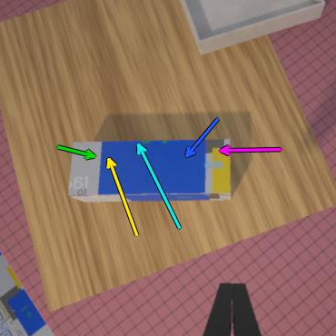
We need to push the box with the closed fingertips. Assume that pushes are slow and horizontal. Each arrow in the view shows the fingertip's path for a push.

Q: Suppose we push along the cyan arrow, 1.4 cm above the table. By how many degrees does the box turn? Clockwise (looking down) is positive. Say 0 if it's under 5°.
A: 0

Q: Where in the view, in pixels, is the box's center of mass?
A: [154, 171]

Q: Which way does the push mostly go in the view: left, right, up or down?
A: up

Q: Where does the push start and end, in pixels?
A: From [179, 227] to [138, 145]
